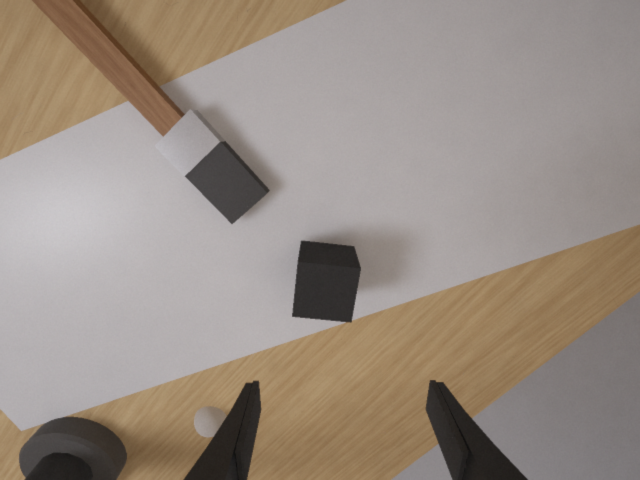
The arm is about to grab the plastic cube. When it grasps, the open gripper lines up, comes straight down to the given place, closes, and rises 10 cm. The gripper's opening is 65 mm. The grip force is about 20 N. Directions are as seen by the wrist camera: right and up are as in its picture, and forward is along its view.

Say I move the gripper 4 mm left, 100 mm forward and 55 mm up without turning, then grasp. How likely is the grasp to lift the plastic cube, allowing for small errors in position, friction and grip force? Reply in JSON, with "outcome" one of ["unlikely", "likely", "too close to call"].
{"outcome": "too close to call"}

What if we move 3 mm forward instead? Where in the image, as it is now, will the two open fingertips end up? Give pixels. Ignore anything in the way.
(261, 391) and (424, 391)

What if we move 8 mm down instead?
(261, 414) and (428, 414)

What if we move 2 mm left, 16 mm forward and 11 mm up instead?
(262, 353) and (410, 352)

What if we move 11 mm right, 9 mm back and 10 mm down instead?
(287, 433) and (466, 432)
